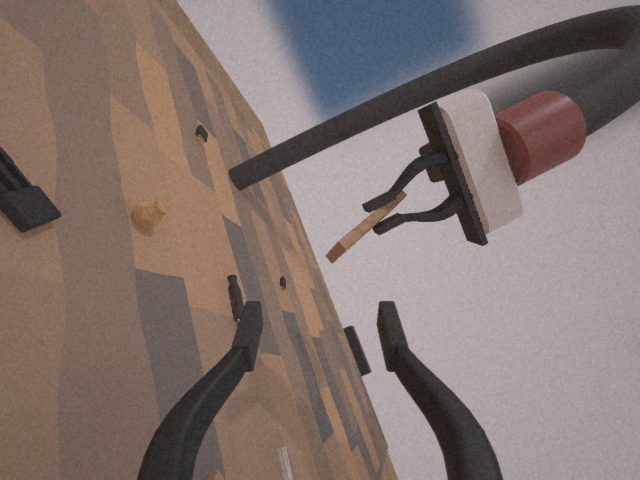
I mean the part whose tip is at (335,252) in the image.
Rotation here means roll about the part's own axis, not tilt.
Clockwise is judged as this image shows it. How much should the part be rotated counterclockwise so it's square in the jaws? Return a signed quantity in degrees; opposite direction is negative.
-25.9

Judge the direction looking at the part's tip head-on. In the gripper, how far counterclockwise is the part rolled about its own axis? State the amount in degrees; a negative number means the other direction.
25.9

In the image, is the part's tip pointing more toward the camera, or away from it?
Toward
